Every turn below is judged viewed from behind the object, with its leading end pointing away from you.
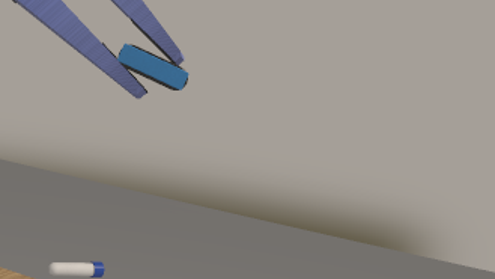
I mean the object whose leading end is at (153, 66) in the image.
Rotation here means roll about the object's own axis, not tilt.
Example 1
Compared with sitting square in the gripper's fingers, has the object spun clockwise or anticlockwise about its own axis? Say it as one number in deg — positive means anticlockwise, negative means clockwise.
-24
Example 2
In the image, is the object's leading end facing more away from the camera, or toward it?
toward
